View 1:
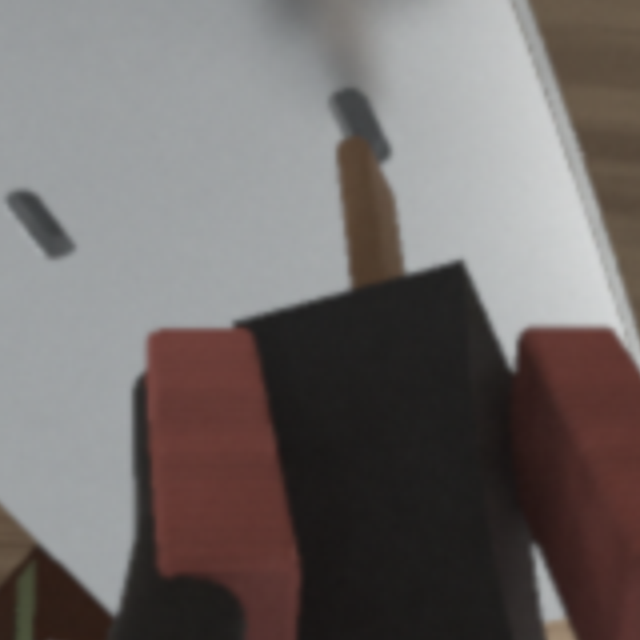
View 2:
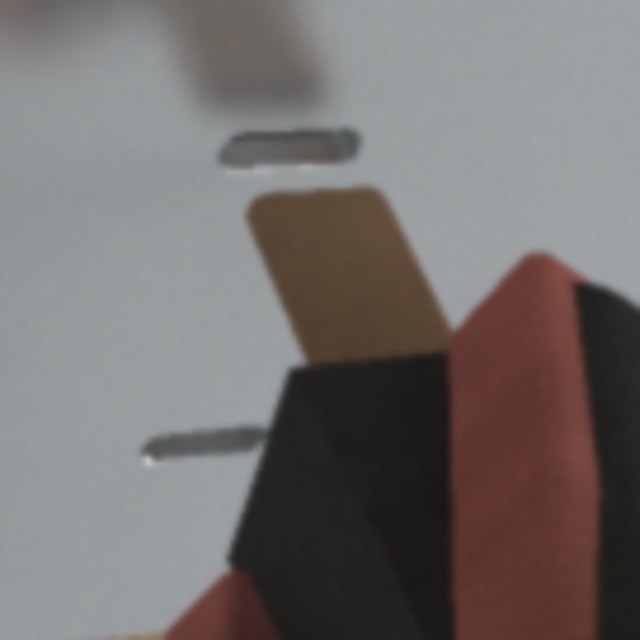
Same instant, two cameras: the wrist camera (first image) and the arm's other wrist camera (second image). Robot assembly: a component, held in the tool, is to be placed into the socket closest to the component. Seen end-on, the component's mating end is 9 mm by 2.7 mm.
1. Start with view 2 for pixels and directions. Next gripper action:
It's lined up and straight, so guide it straight in.
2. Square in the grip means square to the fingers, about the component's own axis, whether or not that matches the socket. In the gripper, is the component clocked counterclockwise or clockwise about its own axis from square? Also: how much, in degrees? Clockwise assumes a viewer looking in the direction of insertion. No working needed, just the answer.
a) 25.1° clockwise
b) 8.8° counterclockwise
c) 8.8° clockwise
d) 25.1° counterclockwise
d
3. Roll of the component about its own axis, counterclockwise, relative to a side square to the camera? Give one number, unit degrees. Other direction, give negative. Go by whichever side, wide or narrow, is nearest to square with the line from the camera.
-30.2
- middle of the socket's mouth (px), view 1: x=360, y=129
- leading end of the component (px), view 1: x=365, y=172
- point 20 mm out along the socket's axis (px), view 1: x=385, y=330
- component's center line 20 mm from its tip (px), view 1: x=391, y=384
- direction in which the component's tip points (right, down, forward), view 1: [0.02, -0.79, 0.61]
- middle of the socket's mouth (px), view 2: x=291, y=150
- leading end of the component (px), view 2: x=314, y=204
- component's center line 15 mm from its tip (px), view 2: x=403, y=395
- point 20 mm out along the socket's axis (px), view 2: x=406, y=398
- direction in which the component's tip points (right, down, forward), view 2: [-0.35, -0.57, 0.74]
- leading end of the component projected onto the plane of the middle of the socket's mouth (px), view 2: x=290, y=150
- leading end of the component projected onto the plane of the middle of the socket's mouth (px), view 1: x=359, y=128
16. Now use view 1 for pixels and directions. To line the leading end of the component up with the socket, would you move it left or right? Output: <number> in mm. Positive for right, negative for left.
0.0
